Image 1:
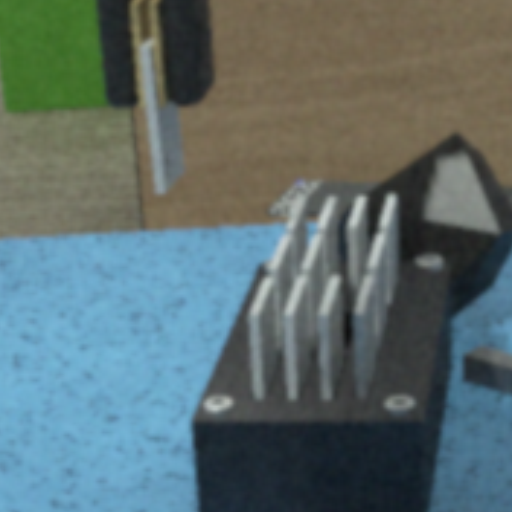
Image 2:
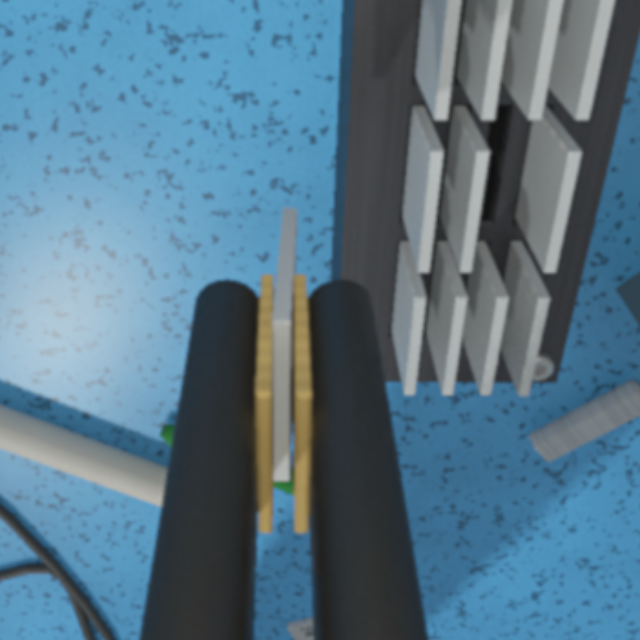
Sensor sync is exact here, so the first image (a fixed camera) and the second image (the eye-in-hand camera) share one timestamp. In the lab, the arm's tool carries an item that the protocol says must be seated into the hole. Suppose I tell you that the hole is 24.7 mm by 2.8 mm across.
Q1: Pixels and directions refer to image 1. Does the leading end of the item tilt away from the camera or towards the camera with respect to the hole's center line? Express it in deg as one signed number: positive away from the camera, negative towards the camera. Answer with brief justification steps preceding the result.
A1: If it were straight, the item would be seen about 74° from end-on
It's seen about 79° from end-on
Its tail end leans 79 - 74 = 5° away from the camera, so its leading end points towards the camera
Final answer: -5

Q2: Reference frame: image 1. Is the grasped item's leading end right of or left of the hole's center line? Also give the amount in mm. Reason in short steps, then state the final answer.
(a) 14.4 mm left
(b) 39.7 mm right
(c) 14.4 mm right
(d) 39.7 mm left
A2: Leading end at (170, 182), hole at (346, 328)
Gap along the axis ≈ 36.7 mm
Pushed straight in, it lands at (183, 332)
Its miss has a component of 163.3 px left
Scale that way ≈ 4.11 px/mm
Offset = 163.3 / 4.11 = 39.7 mm
Final answer: d

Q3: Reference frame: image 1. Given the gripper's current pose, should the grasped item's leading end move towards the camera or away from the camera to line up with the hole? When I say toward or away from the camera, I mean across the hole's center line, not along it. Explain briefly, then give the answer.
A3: Image 1: leading end at (170, 182), hole at (346, 328)
Image 2: leading end at (289, 277), hole at (493, 167)
Let g be the gap along the axis, d the offset away from image 1's camera, and s the offset to the right in image 1
s ≈ -39.7 mm
In image 1 it looks 35.5 mm out along the axis: 0.93 g + 0.35 d + 0.02 s = 35.5
In image 2 it looks 0.7 mm out along the axis: 0.49 g - 0.81 d + 0.33 s = 0.7
Solving: g = 37.0 mm, d = 5.4 mm
Final answer: towards

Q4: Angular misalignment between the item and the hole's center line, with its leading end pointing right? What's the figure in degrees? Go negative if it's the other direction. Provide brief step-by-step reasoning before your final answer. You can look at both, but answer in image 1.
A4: Leading end at (170, 182)
10 mm back along its center line: (166, 138)
If it were straight, that would be at (167, 139)
The difference has a component of 1.1 px left
At about 4.32 px/mm, that's 1.1 / 4.32 = 0.3 mm
Its tail end leans asin(0.3 / 10) = 2° that way, so its leading end points right
Final answer: 2

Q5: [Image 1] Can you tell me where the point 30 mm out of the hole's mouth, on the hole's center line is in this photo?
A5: (342, 205)

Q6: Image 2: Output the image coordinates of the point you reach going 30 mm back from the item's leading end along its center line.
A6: (282, 396)

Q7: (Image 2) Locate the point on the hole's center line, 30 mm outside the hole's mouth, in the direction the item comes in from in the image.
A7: (535, 247)

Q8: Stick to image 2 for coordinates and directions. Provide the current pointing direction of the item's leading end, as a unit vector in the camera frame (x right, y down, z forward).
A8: [0.05, -0.45, 0.89]

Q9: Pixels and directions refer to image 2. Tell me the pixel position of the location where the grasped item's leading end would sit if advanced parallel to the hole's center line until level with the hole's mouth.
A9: (288, 174)
